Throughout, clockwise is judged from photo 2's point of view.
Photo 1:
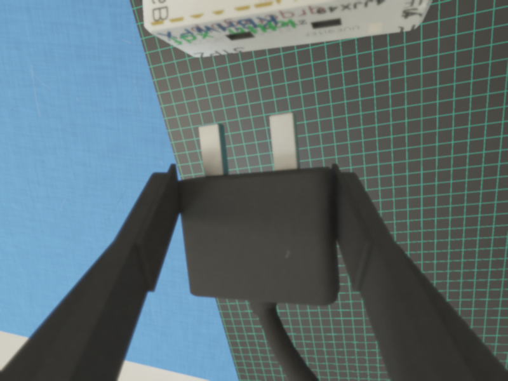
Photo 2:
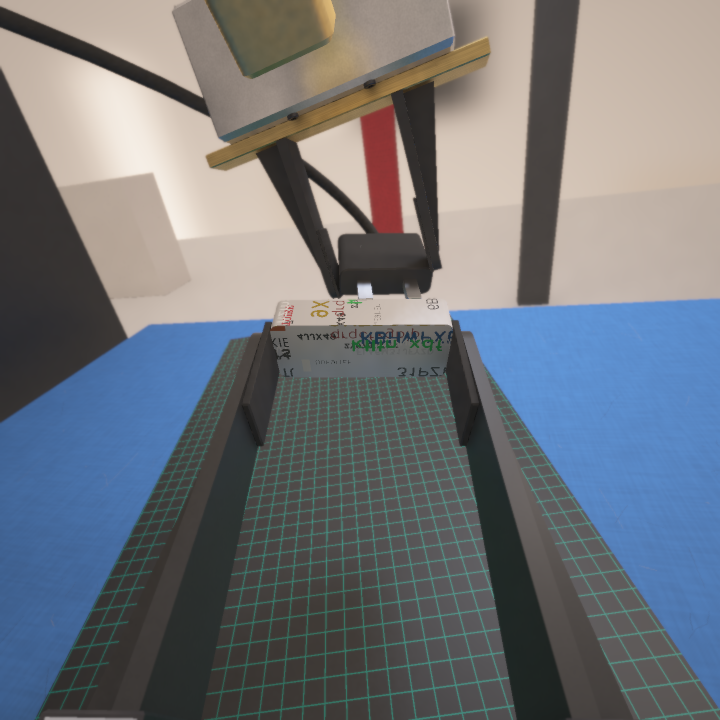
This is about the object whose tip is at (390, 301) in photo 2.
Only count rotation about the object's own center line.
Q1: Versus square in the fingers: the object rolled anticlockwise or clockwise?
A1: Clockwise
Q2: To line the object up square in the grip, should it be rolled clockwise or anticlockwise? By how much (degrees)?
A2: 21° anticlockwise
